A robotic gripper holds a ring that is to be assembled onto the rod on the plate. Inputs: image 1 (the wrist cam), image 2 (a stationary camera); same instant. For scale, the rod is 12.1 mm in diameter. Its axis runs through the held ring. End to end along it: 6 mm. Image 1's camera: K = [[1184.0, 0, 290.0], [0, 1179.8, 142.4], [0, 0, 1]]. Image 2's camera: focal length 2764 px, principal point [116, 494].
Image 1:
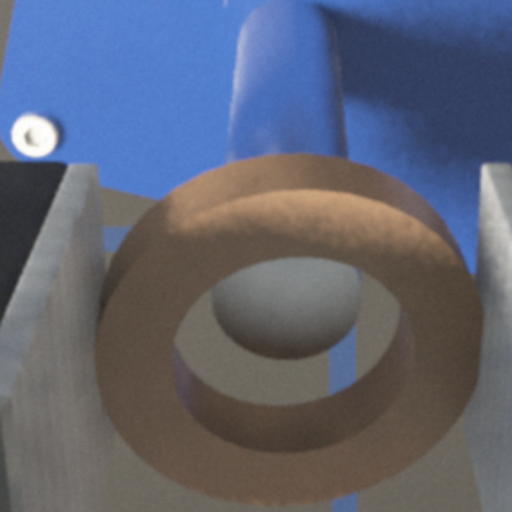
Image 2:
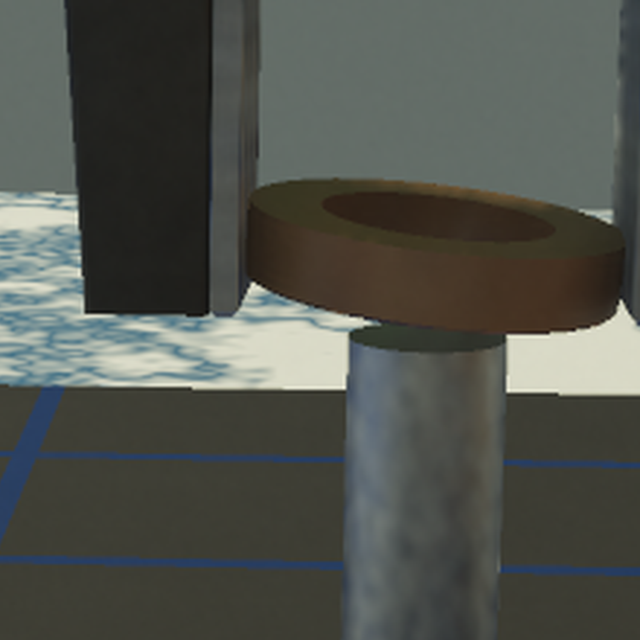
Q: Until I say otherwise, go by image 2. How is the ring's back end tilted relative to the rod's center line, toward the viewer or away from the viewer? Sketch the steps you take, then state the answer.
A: If it were straight, the ring would be seen about 80° from end-on
It's seen about 78° from end-on
Its back end leans 80 - 78 = 2° toward the viewer, so its leading end points away from the viewer
Final answer: Toward
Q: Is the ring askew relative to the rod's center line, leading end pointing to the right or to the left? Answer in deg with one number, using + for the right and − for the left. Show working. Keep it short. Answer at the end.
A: Leading end at [428, 288]
10 mm back along its center line: [445, 157]
If it were straight, that would be at [432, 156]
The difference has a component of 13.0 px to the right
At about 13.52 px/mm, that's 13.0 / 13.52 = 1.0 mm
Its back end leans asin(1.0 / 10) = 6° that way, so its leading end points to the left
Final answer: -6
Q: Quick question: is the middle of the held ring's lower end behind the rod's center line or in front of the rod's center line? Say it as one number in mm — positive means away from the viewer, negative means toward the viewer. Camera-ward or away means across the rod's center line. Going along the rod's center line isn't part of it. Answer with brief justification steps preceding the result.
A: Image 2: leading end at [428, 288], rod at [427, 336]
Image 1: leading end at [286, 314], rod at [286, 298]
Let g be the gap along the axis, d the offset away from image 2's camera, and s the offset to the right in image 2
s ≈ 0.0 mm
In image 2 it looks 3.6 mm out along the axis: 0.98 g + 0.2 d = 3.6
In image 1 it looks 1.2 mm out along the axis: 0.55 g - 0.84 d = 1.2
Solving: g = 3.5 mm, d = 0.9 mm
Final answer: +0.9
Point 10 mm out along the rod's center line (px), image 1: [286, 375]
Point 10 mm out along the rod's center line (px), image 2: [431, 205]
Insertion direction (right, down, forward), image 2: [0.00, 0.97, 0.25]
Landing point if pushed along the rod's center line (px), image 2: [427, 334]
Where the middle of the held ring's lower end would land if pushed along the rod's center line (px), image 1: [286, 289]
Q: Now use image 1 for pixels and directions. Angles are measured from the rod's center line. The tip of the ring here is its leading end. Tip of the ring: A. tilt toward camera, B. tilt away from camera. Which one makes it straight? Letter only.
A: B
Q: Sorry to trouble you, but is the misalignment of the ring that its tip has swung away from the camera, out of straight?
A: No
